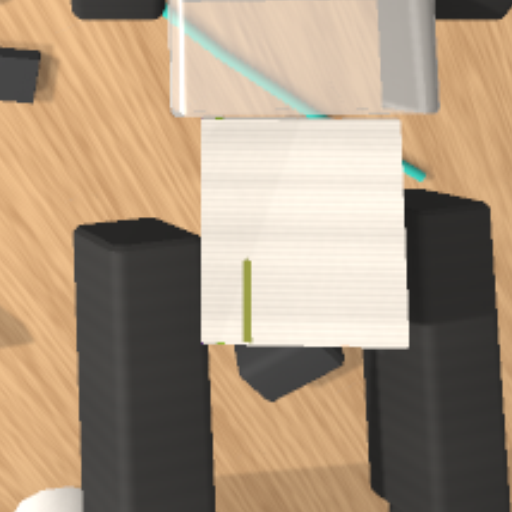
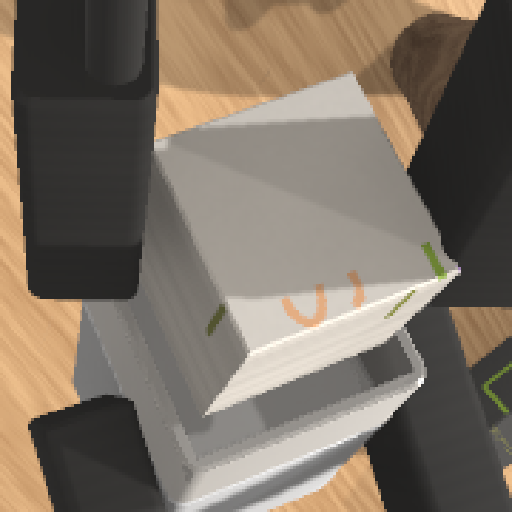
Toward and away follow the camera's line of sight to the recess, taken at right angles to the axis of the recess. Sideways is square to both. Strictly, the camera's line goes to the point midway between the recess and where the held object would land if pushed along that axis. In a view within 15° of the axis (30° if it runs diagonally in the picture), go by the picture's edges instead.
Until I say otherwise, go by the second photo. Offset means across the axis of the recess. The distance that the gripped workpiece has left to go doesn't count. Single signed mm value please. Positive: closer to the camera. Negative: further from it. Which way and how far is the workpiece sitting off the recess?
-1
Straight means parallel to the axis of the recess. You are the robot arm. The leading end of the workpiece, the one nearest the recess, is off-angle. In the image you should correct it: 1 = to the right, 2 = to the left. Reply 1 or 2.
1
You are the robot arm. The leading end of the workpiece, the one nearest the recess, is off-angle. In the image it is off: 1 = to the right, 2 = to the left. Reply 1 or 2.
2
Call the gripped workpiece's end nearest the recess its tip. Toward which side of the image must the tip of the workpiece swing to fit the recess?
Right
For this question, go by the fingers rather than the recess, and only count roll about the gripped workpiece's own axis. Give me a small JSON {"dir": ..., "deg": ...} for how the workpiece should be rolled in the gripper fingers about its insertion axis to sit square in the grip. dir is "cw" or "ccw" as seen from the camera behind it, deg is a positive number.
{"dir": "cw", "deg": 24}
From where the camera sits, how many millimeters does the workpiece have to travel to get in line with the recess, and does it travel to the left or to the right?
1 mm, to the right
